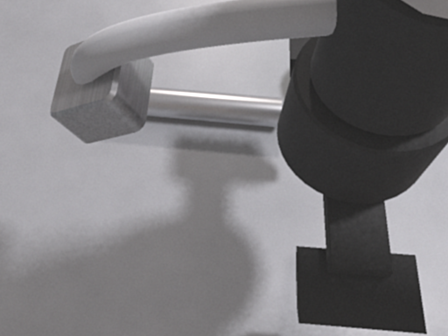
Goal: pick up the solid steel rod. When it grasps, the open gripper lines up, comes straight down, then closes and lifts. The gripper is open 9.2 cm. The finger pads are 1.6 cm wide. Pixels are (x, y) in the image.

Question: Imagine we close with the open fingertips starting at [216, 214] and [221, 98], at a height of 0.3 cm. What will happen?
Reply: It's held firmly, and lifts cleanly.
